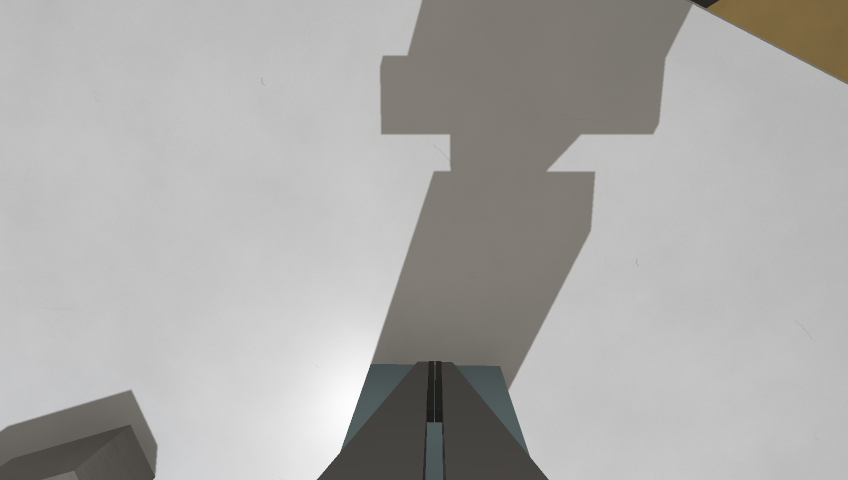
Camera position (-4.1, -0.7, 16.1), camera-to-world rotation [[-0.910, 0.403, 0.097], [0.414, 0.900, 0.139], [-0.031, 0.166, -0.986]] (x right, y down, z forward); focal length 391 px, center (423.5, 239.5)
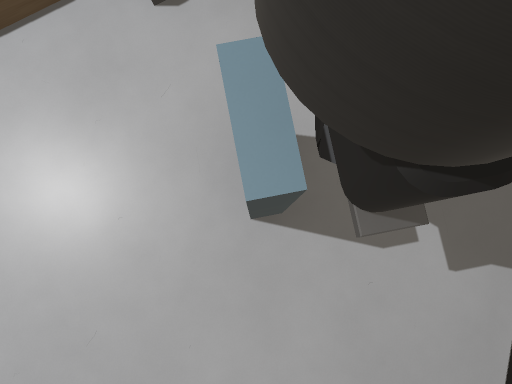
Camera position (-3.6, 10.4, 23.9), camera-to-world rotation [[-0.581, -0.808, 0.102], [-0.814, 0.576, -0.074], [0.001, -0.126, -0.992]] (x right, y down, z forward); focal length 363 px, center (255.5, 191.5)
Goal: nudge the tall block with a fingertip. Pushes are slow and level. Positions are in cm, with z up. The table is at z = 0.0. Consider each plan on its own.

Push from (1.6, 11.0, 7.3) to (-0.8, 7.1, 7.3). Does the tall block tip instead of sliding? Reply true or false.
true

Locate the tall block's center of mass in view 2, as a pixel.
(258, 154)

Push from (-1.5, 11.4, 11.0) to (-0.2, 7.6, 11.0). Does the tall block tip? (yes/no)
yes
